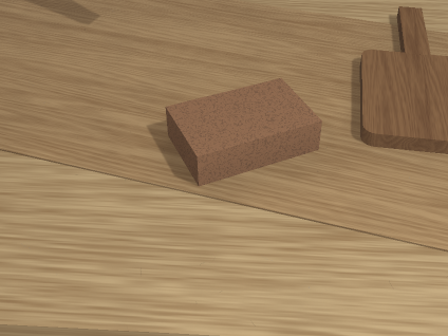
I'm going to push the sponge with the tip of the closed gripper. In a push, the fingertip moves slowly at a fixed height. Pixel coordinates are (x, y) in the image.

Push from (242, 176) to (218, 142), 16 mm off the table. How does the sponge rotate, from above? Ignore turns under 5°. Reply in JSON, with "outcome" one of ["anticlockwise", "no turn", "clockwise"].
{"outcome": "clockwise"}
